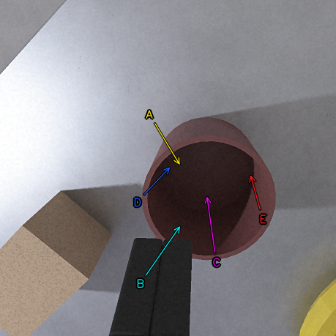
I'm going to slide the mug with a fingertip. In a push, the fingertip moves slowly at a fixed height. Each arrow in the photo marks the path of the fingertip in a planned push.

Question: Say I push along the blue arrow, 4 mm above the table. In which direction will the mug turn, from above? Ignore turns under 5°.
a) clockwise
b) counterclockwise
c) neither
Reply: a
